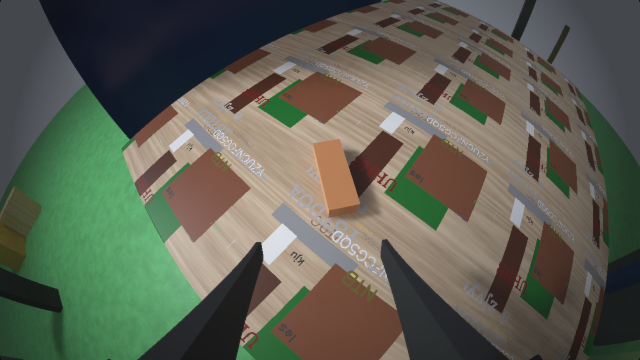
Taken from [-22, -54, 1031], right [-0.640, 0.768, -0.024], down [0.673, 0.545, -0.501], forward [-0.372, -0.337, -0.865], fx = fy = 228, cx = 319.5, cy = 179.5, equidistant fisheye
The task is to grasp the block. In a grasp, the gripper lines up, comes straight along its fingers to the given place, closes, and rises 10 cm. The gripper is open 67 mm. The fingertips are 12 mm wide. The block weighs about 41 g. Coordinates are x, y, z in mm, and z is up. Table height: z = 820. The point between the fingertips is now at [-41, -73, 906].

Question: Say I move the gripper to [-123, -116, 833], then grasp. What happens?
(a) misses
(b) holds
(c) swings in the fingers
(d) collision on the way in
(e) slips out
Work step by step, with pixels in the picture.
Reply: Open fingertips: [308, 178] and [374, 176]
Their height above the table: 13 mm
Way in: clear.
The fingers overlap it by 15 mm from their tips.
Width at the pads: 33 mm
Once gripped, the pads press on it about 5° from head-on.
Weight: about 41 g
Center of mass: [334, 176]
The pads can hold that.
Answer: b

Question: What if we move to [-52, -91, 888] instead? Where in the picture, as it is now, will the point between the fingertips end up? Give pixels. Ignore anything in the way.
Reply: [311, 227]

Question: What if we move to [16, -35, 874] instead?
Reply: [311, 357]

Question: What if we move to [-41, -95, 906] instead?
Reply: [291, 225]

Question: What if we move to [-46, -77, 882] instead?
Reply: [321, 249]

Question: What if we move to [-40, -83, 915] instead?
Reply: [305, 236]

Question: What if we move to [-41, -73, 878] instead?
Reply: [322, 258]

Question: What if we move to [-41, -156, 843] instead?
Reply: [254, 207]

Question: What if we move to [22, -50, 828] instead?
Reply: [295, 338]
